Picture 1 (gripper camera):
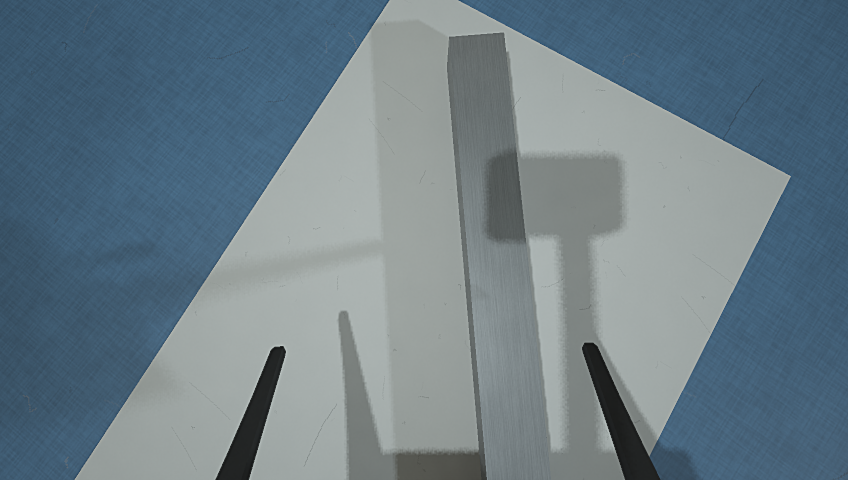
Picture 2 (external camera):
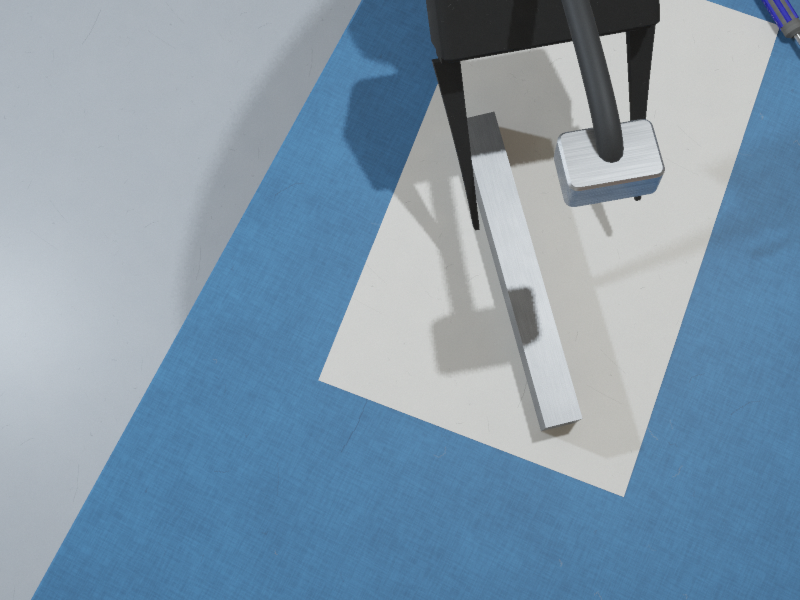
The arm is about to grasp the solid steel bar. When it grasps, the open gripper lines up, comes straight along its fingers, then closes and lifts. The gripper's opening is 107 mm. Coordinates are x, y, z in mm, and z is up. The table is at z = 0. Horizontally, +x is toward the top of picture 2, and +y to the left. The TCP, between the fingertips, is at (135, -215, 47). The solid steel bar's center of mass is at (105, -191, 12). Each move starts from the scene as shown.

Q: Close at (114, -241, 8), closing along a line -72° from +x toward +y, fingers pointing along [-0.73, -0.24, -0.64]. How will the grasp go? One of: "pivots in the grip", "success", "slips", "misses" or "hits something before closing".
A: hits something before closing

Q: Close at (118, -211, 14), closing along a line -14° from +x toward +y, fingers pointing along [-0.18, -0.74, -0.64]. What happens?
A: A finger hits the solid steel bar on the way in.

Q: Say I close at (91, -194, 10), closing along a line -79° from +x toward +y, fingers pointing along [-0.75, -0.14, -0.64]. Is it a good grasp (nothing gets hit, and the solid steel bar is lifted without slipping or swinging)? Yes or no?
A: Yes

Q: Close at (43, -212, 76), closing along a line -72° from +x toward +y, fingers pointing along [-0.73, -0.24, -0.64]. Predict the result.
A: The fingers miss it, and close on air.

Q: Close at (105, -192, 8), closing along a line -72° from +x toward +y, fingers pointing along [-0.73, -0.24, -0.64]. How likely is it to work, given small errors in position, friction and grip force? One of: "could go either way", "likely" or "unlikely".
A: likely

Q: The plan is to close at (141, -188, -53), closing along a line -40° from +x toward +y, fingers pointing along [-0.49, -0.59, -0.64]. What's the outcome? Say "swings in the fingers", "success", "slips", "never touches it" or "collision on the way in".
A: collision on the way in
